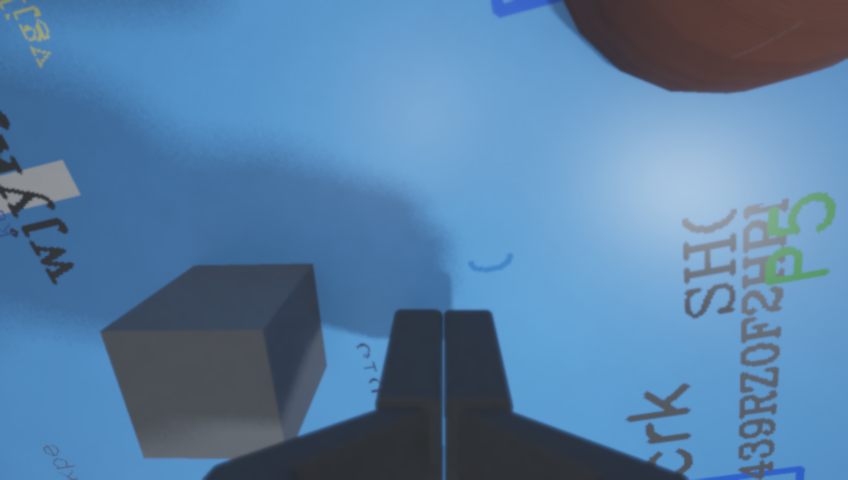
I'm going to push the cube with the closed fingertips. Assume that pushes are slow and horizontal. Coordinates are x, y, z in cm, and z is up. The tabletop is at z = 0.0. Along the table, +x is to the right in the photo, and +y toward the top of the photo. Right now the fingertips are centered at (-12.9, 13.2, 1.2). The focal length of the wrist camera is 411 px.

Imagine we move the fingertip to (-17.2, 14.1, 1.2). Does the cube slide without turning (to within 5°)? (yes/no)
no

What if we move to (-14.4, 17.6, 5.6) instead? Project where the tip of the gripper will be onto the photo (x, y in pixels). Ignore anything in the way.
(260, 178)

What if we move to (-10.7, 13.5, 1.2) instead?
(554, 337)
